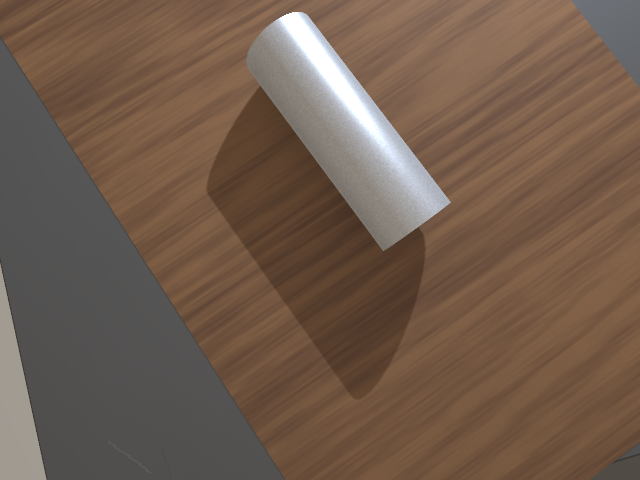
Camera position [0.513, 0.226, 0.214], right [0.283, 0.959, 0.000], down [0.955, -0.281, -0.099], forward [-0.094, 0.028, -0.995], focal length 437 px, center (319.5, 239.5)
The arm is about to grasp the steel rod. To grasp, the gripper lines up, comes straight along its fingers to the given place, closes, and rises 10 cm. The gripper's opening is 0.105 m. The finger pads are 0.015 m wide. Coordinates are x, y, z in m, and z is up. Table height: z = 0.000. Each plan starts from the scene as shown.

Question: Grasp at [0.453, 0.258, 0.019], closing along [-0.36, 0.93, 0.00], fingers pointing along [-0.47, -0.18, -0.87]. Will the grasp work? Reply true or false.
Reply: true

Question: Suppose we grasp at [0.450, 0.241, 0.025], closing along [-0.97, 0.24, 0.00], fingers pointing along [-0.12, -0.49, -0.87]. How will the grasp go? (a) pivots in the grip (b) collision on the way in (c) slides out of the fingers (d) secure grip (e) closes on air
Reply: b

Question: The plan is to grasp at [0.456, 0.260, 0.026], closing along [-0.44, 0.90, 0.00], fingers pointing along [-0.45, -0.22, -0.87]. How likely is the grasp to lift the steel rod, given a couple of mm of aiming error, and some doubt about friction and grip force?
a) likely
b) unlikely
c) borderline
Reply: c

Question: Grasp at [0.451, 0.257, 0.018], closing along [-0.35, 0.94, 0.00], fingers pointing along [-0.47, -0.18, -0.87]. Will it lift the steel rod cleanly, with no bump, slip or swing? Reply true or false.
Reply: true
